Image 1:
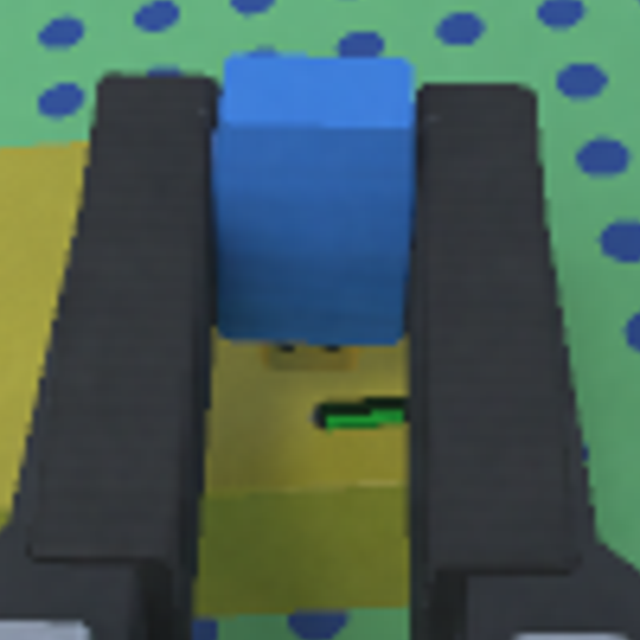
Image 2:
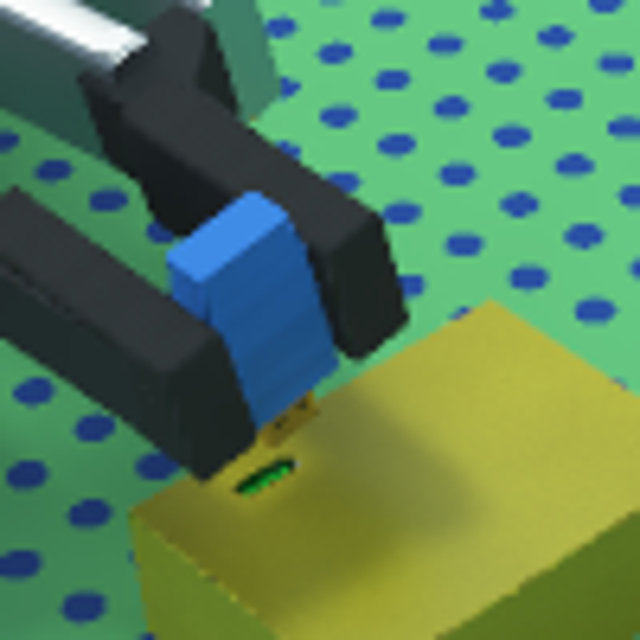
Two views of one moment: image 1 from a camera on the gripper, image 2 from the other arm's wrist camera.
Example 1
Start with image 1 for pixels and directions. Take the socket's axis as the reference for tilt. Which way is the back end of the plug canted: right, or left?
It's canted right.
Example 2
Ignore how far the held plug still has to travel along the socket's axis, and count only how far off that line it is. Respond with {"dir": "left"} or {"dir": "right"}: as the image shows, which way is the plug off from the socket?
{"dir": "left"}
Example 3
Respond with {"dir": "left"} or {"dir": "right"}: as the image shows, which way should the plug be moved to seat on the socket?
{"dir": "right"}
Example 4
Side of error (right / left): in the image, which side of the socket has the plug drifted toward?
Left
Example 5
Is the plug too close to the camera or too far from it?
Too far
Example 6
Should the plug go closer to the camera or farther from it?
Closer
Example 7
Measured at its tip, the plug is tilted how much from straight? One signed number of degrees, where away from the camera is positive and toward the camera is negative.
+3°
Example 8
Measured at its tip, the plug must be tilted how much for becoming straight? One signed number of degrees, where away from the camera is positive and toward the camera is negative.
-3°
